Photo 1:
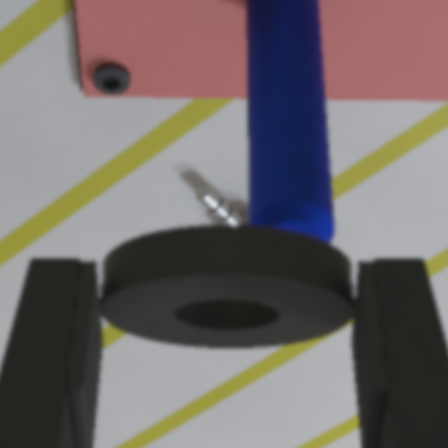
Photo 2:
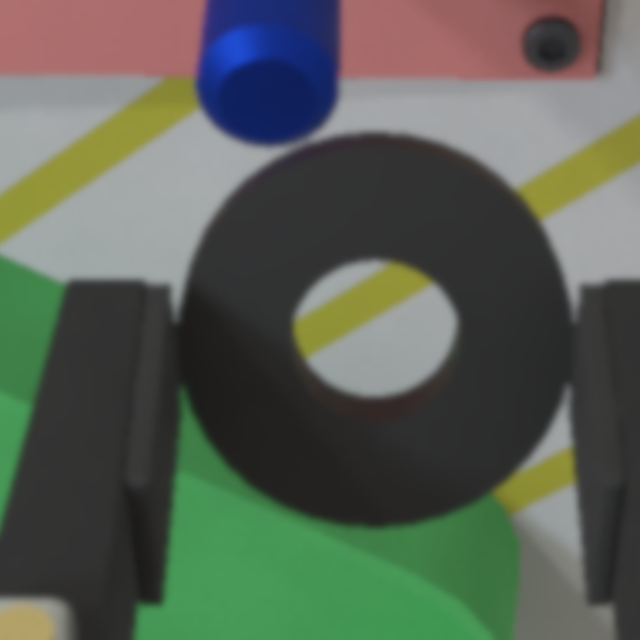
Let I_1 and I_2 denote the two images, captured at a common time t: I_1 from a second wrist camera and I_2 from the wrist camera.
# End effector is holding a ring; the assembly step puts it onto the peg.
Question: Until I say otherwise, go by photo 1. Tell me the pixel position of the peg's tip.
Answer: (292, 241)
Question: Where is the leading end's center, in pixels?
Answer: (227, 267)
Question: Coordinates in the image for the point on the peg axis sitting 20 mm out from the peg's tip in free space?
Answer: (297, 356)
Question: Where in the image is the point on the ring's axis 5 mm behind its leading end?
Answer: (227, 305)
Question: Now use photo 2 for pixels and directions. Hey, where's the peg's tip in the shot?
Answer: (266, 100)
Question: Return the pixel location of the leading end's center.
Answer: (374, 319)
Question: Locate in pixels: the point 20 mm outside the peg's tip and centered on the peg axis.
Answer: (256, 241)
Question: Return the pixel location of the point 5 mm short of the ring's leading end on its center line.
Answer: (375, 337)
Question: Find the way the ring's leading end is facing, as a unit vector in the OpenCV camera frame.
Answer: [-0.01, -0.25, 0.97]
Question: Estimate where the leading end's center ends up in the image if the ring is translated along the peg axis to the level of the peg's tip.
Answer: (374, 213)
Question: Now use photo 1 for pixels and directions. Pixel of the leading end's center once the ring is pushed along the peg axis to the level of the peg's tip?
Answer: (227, 183)
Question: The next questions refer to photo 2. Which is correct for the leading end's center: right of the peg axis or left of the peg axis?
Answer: Right
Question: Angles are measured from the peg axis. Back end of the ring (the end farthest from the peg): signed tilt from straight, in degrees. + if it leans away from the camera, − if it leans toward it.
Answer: -21°
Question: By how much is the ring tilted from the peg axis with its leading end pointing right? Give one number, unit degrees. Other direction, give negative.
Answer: 0
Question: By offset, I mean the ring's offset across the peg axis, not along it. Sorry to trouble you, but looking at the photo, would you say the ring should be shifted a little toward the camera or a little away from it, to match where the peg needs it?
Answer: toward
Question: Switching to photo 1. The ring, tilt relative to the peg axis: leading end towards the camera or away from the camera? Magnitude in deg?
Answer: 21° towards
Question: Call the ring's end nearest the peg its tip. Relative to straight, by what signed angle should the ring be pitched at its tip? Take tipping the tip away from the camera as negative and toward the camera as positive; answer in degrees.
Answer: -21°
